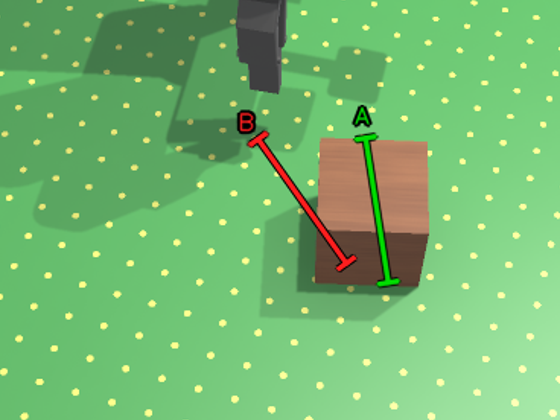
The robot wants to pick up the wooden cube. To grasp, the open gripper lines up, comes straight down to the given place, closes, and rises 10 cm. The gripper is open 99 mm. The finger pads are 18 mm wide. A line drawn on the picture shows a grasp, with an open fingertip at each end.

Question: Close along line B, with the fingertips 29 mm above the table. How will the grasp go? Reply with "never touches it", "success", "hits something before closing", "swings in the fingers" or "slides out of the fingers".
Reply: hits something before closing
